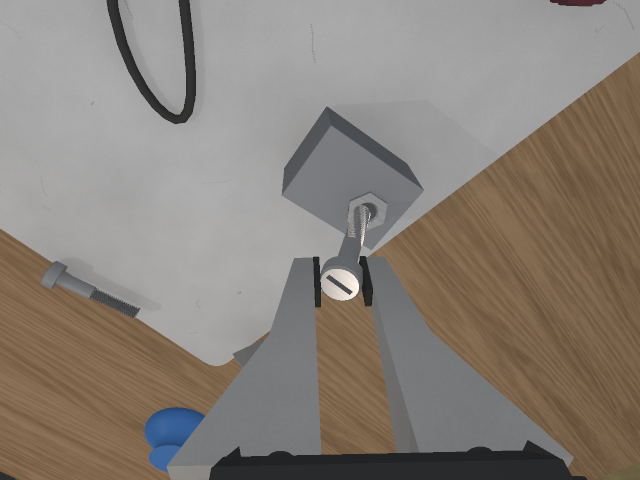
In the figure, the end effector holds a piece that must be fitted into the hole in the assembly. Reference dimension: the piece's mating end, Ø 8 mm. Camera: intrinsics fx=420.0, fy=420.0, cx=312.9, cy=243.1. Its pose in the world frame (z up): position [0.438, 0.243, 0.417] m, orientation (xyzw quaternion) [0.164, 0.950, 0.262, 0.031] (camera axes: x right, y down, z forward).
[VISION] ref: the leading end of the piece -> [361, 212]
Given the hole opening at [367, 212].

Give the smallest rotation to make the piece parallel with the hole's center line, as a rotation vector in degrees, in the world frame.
[-3, -15, 0]

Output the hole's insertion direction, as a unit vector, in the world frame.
[0.00, 0.00, -1.00]

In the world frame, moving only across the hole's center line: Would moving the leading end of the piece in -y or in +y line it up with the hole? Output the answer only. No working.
+y

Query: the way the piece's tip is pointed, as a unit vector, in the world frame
[-0.26, 0.05, -0.96]

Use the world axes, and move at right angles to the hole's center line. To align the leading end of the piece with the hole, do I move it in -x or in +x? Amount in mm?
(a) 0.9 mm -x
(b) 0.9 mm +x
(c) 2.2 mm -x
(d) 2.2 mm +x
c

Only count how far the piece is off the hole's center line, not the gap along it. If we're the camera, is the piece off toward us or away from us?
toward us

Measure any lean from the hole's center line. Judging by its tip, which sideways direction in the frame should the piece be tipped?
Left

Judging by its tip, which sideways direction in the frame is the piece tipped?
Right
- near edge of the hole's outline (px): [364, 204]
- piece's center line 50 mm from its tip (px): [341, 278]
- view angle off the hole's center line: 28 degrees
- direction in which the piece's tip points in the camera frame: [0.24, -0.52, 0.82]
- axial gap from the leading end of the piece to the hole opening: 2.7 mm
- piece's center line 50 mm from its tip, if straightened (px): [379, 276]
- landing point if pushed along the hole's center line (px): [361, 210]
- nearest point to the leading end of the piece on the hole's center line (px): [368, 215]
